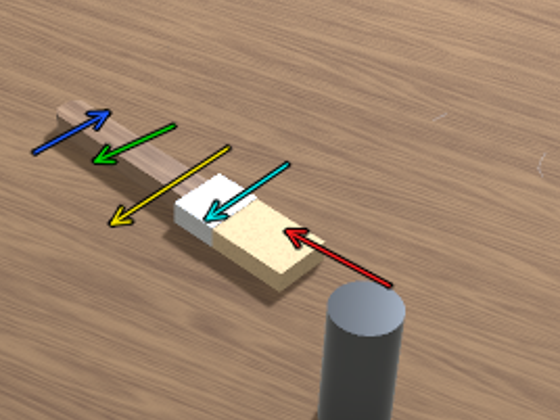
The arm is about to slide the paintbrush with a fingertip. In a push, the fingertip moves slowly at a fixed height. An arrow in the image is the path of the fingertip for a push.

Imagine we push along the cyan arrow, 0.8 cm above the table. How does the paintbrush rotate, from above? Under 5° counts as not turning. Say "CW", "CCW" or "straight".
CW
